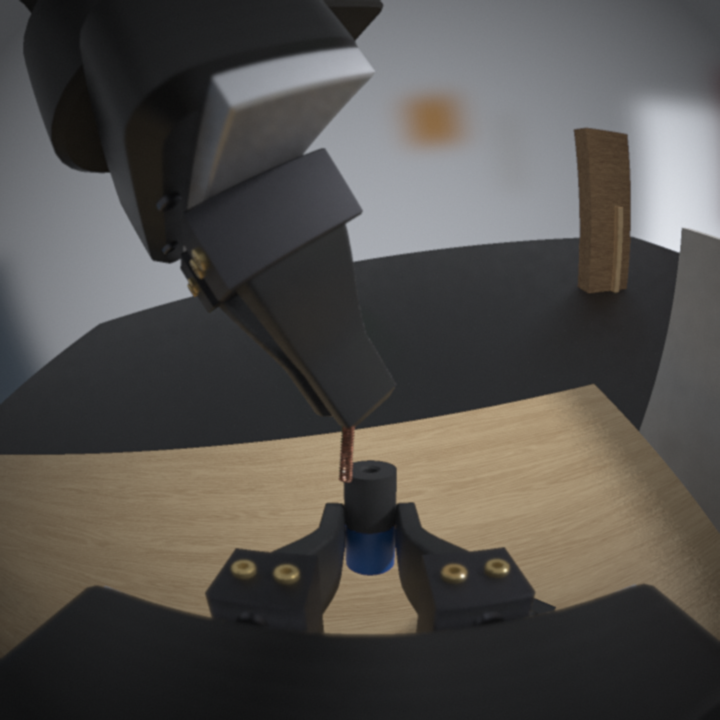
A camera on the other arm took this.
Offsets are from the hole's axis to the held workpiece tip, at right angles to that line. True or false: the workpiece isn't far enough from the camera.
True

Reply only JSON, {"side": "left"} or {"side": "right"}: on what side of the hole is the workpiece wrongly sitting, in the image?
{"side": "left"}

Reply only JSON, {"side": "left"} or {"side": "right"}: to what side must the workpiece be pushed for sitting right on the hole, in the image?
{"side": "right"}

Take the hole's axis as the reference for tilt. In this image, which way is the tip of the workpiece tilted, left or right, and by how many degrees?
Left, 4 degrees

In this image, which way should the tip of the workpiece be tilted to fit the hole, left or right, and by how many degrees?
Right, 4 degrees
